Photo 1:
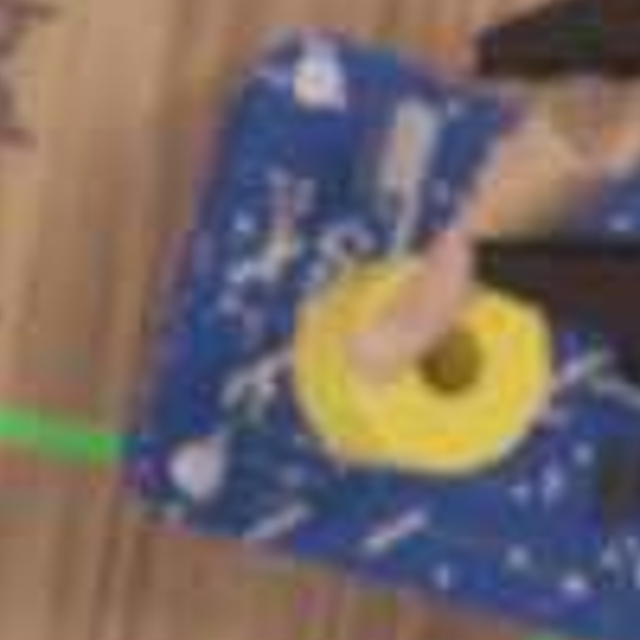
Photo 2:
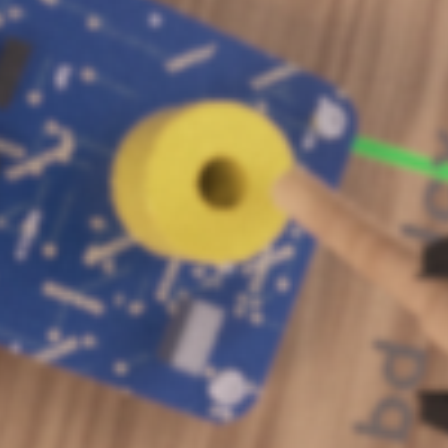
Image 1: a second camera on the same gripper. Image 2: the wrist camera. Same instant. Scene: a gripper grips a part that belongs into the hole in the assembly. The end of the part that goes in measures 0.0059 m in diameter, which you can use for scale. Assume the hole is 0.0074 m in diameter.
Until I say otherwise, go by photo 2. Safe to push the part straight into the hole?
No. Swing the part's tail end 18 degrees toward the top of the picture and 5 degrees nearer to the camera, pivoting on its tip. Move the part 0.6 mm toward the top of the picture and 8.8 mm nearer to the camera. Then push it straight in.
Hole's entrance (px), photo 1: [451, 361]
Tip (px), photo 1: [376, 359]
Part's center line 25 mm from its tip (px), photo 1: [464, 264]
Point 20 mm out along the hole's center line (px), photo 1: [549, 358]
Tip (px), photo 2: [292, 189]
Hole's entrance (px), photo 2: [222, 183]
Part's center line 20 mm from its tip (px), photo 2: [366, 244]
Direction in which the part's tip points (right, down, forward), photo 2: [-0.40, -0.39, 0.83]
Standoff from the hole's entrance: 2.4 mm
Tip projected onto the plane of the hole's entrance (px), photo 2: [284, 189]
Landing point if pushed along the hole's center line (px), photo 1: [366, 359]
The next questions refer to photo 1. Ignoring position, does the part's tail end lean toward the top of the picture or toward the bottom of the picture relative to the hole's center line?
Up
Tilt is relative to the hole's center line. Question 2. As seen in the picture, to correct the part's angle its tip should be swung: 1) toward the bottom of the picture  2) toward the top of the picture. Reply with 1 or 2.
2
